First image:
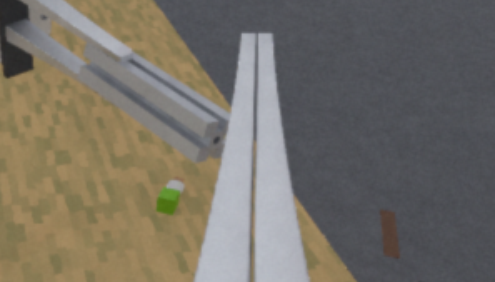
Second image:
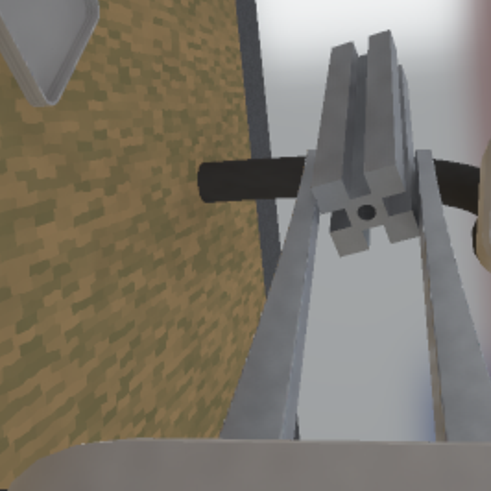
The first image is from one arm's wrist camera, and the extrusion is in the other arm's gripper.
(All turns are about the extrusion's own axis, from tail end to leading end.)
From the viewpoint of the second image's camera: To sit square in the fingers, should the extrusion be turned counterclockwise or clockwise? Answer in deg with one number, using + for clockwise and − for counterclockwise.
+18
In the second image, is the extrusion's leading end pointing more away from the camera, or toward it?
Away
